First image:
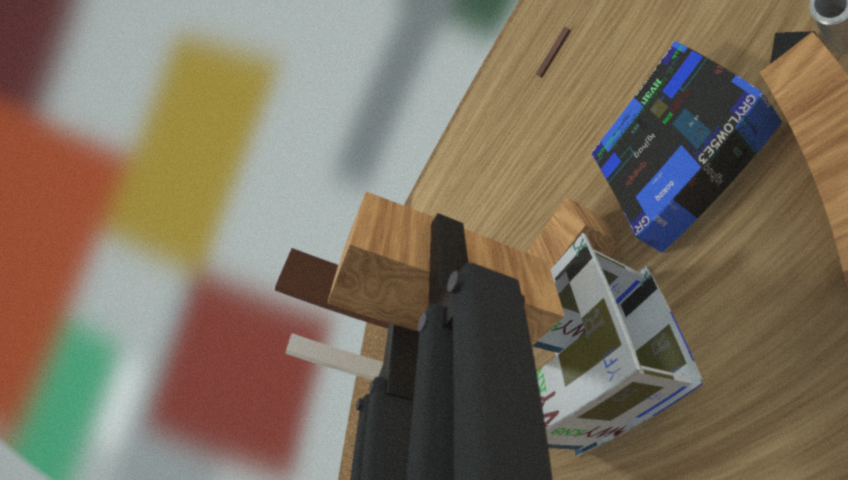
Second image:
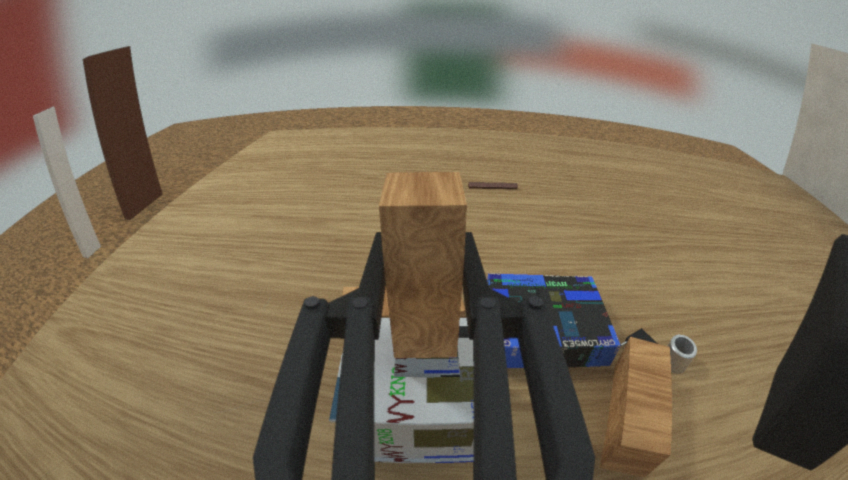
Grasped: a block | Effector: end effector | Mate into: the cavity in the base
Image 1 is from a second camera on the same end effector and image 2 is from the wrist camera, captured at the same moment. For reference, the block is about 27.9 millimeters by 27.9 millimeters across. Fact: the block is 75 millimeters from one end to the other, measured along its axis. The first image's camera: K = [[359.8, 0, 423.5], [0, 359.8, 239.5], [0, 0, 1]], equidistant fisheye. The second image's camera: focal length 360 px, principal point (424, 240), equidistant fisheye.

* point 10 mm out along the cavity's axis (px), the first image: (530, 316)
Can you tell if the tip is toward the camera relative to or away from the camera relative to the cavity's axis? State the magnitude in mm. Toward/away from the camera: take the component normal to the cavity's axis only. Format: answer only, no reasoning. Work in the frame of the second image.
away, 5.1 mm
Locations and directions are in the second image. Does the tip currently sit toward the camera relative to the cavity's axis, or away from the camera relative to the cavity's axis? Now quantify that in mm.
away, 5.1 mm
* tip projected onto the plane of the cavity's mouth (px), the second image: (425, 343)
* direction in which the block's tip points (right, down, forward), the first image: [0.91, 0.33, 0.23]
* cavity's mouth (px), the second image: (426, 352)
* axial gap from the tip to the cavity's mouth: 6.7 mm
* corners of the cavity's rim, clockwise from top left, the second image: (397, 329), (456, 329), (460, 376), (393, 376)
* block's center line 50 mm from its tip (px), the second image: (423, 246)
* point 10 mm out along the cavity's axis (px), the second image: (427, 338)
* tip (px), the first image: (534, 309)
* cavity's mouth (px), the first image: (550, 322)
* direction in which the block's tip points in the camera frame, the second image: [0.01, 0.84, 0.54]
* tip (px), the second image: (425, 334)
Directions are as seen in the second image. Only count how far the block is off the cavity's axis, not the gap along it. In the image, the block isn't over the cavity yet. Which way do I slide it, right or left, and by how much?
Right, 0.8 mm
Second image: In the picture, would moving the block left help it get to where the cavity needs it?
No
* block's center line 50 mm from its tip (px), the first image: (415, 270)
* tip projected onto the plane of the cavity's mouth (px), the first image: (547, 313)
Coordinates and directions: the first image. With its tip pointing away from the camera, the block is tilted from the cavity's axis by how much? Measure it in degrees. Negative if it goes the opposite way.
-0.5
